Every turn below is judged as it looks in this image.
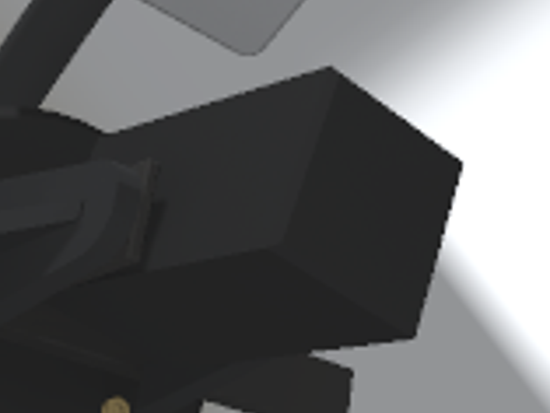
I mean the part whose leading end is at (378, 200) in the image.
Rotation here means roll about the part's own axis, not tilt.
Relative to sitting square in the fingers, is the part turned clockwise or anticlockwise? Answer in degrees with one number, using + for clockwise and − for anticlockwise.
8.7

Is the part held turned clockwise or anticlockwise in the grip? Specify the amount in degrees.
8.7° clockwise
